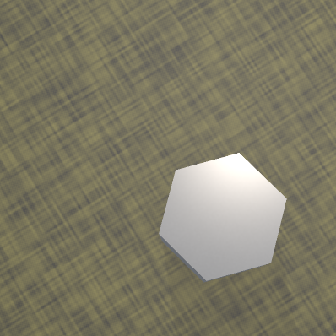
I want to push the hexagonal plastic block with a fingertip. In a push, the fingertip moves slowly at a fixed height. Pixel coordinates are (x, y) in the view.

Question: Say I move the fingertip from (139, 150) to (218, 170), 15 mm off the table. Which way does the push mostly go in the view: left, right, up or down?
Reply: right

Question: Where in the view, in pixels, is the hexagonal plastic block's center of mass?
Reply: (220, 221)

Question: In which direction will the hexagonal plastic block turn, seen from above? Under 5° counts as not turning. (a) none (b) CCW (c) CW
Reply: c
